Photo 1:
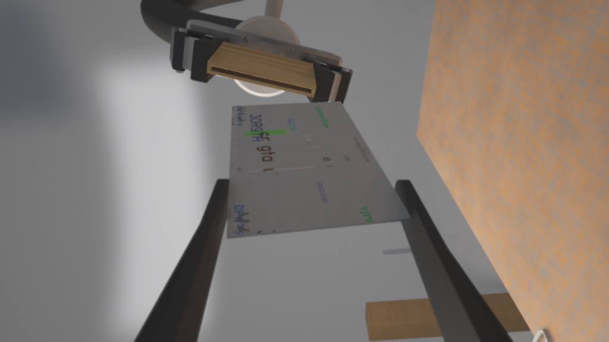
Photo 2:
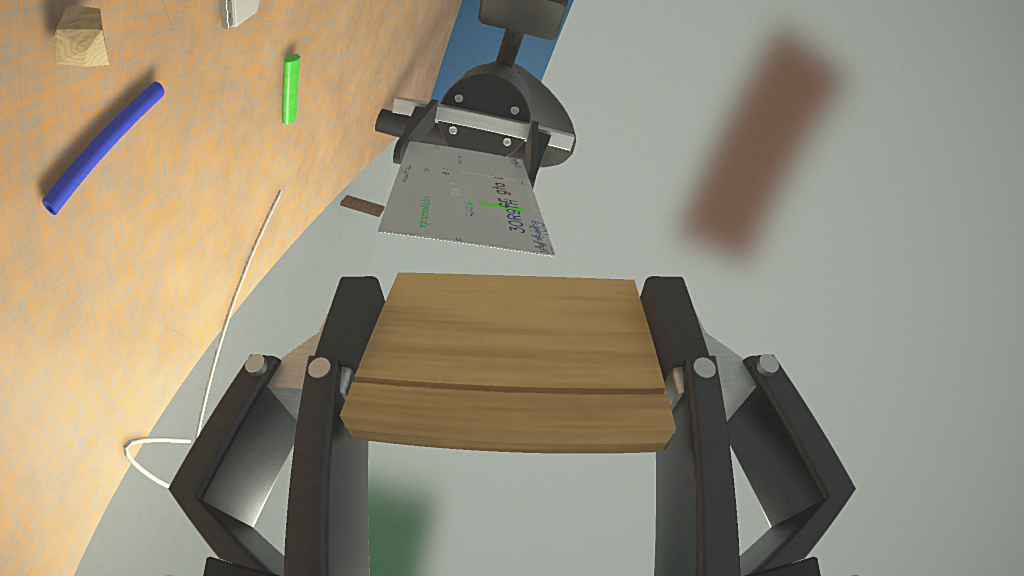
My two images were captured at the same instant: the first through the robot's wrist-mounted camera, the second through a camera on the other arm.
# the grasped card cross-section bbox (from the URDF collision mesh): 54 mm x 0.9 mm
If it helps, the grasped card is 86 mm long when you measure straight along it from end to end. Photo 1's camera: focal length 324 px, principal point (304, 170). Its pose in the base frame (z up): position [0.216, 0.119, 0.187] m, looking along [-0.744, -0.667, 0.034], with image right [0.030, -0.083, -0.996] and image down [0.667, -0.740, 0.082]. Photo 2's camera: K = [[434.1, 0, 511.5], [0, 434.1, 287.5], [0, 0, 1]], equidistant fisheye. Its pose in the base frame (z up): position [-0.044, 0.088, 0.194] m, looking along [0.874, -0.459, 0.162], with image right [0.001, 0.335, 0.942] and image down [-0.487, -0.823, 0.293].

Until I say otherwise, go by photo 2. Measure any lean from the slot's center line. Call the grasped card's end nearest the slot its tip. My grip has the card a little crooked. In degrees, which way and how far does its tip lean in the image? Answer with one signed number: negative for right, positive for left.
-8°
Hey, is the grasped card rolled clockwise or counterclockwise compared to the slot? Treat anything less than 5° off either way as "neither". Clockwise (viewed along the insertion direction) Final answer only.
counterclockwise
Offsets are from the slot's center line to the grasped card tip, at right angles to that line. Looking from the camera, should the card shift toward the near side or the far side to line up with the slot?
Near side
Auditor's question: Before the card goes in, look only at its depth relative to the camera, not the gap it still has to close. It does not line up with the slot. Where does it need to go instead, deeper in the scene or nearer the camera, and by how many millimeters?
Nearer the camera, 3 mm
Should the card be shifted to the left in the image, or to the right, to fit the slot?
It should be shifted to the right.
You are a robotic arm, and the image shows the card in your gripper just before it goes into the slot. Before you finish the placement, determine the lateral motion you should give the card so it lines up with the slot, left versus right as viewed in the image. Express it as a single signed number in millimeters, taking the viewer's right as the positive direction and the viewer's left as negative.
+14 mm
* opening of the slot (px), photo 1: (262, 80)
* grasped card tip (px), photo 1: (287, 104)
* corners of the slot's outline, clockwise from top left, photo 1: (211, 65), (312, 89), (311, 93), (210, 70)
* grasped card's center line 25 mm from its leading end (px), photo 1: (294, 127)
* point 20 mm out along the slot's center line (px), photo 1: (259, 93)
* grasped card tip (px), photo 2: (468, 243)
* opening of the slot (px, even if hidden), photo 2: (515, 285)
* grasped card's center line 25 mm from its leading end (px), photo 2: (467, 206)
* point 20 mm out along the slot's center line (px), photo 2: (517, 244)
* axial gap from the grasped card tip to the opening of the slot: 22 mm
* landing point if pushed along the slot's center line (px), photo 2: (457, 288)
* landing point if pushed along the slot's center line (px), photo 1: (288, 88)
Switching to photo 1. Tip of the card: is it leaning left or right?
Left.
